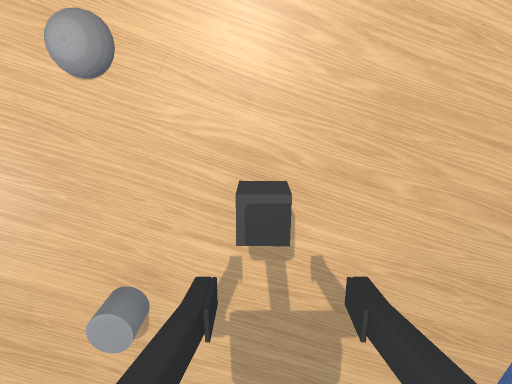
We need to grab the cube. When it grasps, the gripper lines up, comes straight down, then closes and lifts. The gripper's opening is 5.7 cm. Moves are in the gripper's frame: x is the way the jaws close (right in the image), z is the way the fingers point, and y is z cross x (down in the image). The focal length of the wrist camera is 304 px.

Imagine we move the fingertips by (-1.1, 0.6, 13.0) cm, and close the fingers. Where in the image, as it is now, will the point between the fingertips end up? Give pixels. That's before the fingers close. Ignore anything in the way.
(257, 207)

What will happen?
It's held firmly, and lifts cleanly.

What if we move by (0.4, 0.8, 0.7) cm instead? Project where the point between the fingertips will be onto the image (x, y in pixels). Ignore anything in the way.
(289, 297)

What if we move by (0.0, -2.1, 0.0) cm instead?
(282, 247)

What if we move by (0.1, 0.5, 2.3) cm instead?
(279, 273)

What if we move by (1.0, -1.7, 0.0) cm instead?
(306, 256)
